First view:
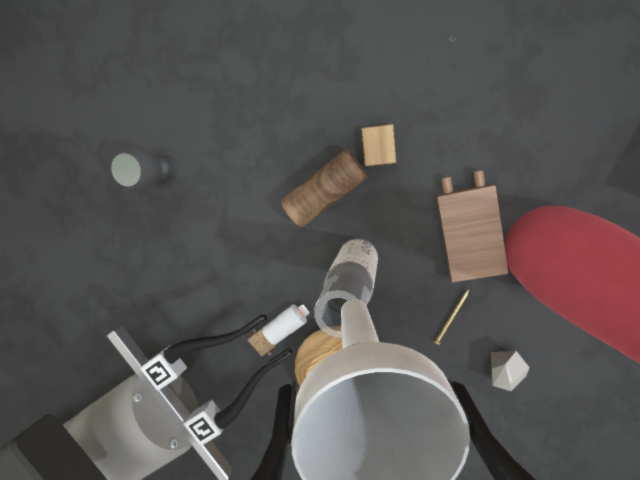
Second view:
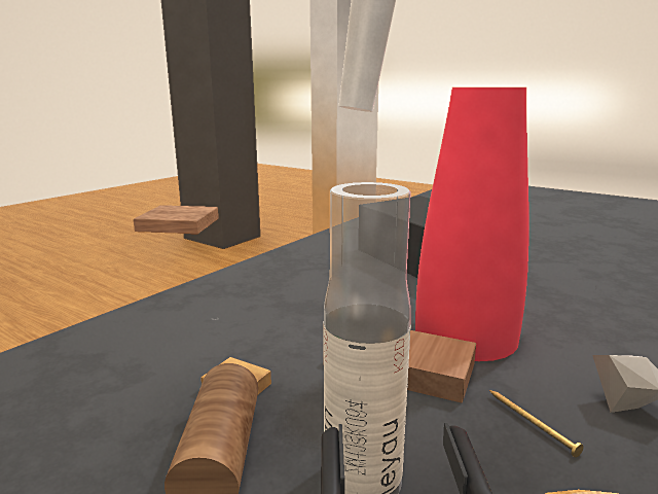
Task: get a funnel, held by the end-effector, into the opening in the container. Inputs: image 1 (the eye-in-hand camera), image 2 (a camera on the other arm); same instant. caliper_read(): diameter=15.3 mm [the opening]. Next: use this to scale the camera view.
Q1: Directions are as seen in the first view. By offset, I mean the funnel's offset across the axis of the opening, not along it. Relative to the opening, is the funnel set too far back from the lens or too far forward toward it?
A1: Too far forward toward the lens, 12.4 mm.

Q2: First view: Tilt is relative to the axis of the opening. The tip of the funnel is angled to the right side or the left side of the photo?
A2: It is angled to the left side.

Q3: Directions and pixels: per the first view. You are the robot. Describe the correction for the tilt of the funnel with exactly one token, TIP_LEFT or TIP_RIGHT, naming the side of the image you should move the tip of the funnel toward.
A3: TIP_RIGHT

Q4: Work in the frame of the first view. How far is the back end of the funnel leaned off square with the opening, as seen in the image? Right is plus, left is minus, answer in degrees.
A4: 11°

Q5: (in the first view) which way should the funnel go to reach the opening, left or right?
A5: left
